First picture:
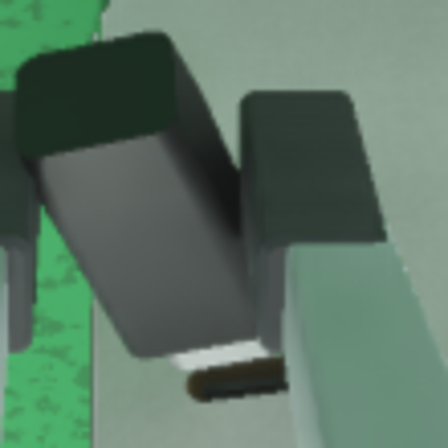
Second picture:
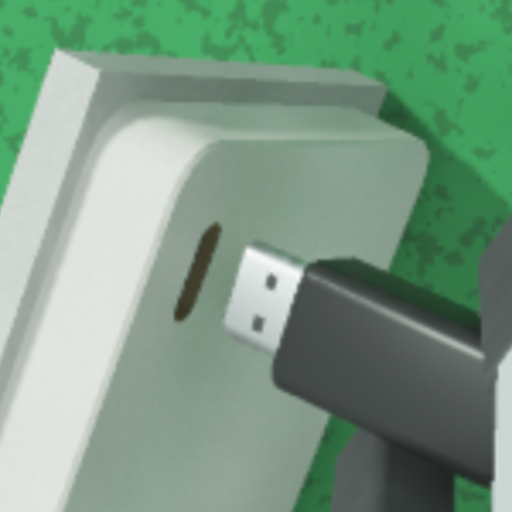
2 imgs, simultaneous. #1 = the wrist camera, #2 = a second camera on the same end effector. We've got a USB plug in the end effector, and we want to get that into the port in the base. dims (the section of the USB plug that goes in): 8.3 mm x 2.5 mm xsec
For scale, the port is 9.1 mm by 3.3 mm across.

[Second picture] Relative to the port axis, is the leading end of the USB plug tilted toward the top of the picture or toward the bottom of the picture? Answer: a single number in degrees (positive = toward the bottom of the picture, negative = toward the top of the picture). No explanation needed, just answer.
2
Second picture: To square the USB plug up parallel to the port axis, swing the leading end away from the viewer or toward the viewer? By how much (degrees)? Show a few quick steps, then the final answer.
Leading end at (239, 286)
20 mm back along its center line: (448, 383)
If it were straight, that would be at (450, 395)
The difference has a component of 6.4 px toward the viewer
At about 3.72 px/mm, that's 6.4 / 3.72 = 1.7 mm
Its tail end leans asin(1.7 / 20) = 5° that way, so its leading end points away from the viewer
Answer: Toward, 5°
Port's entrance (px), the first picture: (246, 378)
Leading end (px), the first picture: (226, 349)
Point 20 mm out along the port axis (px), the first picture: (188, 212)
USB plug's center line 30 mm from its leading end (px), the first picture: (103, 111)
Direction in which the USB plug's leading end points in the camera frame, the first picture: [0.29, 0.56, 0.77]
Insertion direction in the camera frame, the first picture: [0.24, 0.63, 0.74]
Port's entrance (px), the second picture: (197, 273)
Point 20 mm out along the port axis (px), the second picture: (404, 380)
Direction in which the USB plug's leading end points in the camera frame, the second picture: [-0.84, -0.38, 0.39]
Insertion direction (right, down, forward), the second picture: [-0.85, -0.43, 0.31]
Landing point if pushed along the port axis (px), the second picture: (199, 265)
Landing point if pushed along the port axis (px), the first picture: (237, 380)
